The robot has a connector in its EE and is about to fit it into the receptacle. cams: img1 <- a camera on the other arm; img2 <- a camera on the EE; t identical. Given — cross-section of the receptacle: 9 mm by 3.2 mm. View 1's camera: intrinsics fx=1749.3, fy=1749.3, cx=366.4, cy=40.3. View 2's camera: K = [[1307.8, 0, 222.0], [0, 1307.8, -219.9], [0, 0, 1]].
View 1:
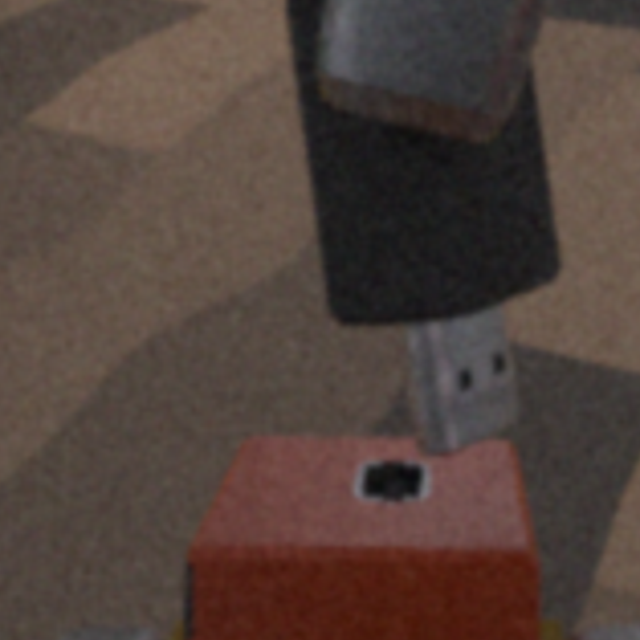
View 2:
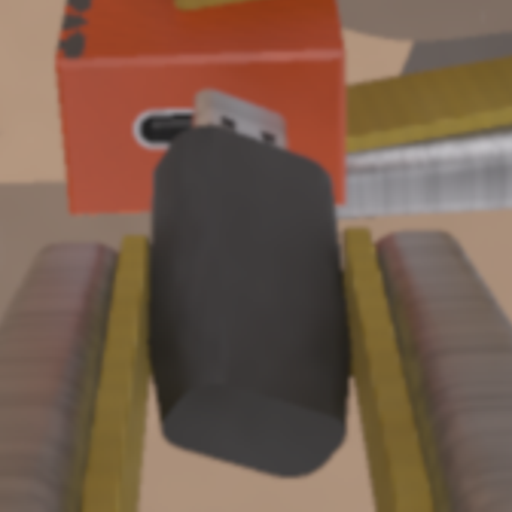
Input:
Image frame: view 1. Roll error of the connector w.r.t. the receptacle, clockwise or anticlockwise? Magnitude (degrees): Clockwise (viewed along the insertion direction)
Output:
clockwise, 29 deg
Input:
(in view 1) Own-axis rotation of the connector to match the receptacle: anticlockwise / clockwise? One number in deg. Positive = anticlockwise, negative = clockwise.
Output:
29
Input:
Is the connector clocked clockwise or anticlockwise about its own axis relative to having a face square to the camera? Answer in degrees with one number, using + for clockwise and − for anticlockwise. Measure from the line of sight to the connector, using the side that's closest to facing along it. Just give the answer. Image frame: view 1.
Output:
30
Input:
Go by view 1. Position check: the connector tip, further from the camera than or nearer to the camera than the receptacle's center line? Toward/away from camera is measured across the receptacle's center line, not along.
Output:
nearer
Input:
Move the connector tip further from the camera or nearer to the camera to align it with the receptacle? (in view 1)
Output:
further
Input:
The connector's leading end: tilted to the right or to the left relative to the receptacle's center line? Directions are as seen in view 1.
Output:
right
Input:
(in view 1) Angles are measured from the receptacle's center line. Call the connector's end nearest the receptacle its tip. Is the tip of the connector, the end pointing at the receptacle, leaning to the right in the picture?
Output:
Yes
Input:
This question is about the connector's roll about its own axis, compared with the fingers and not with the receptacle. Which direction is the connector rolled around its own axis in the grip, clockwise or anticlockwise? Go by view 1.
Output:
clockwise
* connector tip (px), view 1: [470, 437]
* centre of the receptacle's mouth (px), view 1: [392, 480]
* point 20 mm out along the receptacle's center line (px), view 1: [395, 105]
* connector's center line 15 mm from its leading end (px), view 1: [428, 144]
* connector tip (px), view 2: [239, 110]
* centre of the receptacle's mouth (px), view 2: [190, 128]
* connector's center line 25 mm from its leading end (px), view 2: [252, 383]
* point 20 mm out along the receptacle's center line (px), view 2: [186, 299]
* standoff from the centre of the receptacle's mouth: 0.0033 m
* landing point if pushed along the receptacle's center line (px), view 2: [238, 87]
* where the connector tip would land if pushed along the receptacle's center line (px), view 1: [469, 502]
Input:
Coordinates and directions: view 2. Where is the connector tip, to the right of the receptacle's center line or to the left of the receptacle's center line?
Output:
right
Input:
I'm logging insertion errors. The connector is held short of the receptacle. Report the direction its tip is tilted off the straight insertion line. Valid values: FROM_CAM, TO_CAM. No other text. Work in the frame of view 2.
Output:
TO_CAM
